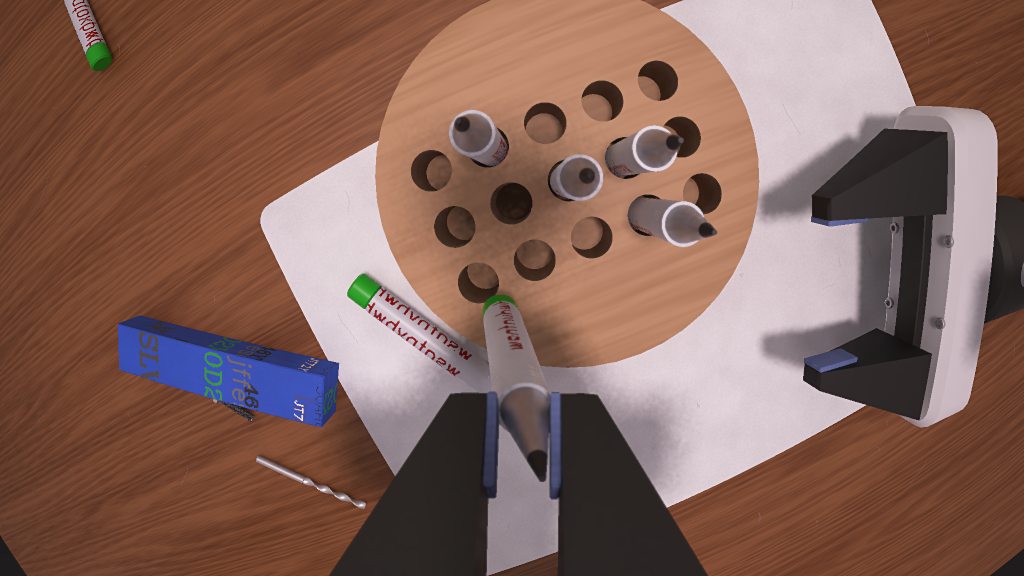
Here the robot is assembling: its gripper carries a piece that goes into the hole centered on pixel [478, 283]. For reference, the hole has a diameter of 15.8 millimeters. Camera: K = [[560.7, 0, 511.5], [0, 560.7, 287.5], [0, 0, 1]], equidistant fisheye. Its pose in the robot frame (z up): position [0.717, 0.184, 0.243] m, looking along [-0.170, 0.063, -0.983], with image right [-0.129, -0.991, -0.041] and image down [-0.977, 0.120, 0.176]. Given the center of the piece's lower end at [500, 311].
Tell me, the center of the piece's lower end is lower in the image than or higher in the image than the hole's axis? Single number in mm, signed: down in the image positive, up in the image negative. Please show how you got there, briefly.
Leading end at [500, 311], hole at [478, 283]
Gap along the axis ≈ 11.4 mm
Pushed straight in, it lands at [502, 304]
Its miss has a component of 21.5 px down in the image
Scale that way ≈ 2.58 px/mm
Offset = 21.5 / 2.58 = 8.3 mm
Answer: 8.3
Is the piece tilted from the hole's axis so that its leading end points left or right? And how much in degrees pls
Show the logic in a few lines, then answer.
Leading end at [500, 311]
50 mm back along its center line: [512, 358]
If it were straight, that would be at [489, 350]
The difference has a component of 22.8 px right
At about 3.62 px/mm, that's 22.8 / 3.62 = 6.3 mm
Its tail end leans asin(6.3 / 50) = 7° that way, so its leading end points left
Answer: left, 7°
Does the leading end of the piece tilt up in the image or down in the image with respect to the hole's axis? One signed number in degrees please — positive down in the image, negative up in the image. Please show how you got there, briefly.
Leading end at [500, 311]
50 mm back along its center line: [512, 358]
If it were straight, that would be at [489, 350]
The difference has a component of 8.1 px down in the image
At about 3.46 px/mm, that's 8.1 / 3.46 = 2.3 mm
Its tail end leans asin(2.3 / 50) = 3° that way, so its leading end points up in the image
Answer: -3
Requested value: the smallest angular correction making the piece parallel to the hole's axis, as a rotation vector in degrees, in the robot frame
[-7, 4, 0]
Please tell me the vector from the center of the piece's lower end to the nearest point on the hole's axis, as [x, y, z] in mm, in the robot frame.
[9.4, 7.9, 0.0]
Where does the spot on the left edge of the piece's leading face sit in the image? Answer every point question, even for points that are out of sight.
[485, 311]
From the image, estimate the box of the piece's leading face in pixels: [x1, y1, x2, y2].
[485, 296, 515, 325]
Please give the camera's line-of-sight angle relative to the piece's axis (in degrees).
16°
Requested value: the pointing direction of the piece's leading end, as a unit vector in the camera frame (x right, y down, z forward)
[-0.09, -0.22, 0.97]
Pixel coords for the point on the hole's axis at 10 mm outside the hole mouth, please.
[475, 287]
